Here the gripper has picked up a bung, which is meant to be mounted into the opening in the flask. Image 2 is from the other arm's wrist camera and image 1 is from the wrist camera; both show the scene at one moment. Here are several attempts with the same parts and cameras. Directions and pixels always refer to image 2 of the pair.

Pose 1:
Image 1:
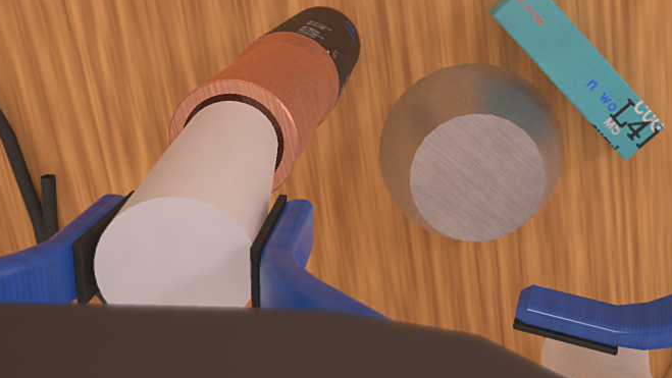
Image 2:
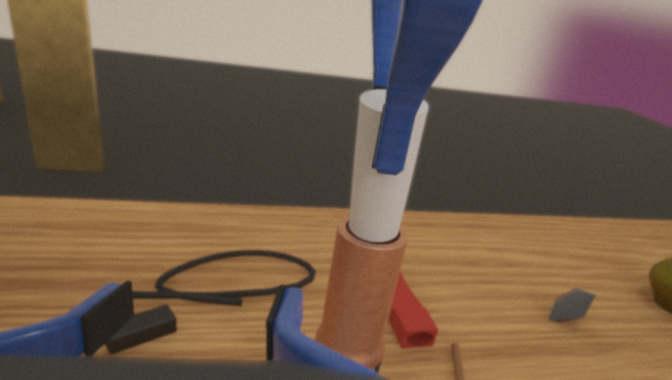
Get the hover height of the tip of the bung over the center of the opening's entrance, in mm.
1.2 mm

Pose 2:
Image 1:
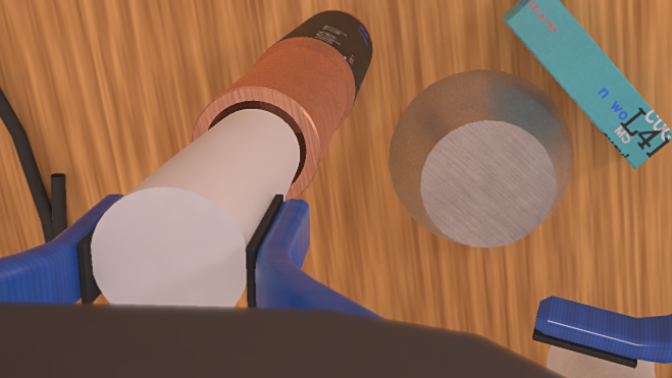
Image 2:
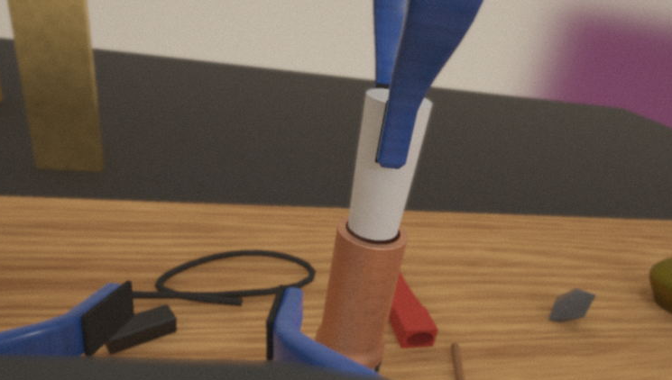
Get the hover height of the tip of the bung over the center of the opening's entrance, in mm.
1.1 mm
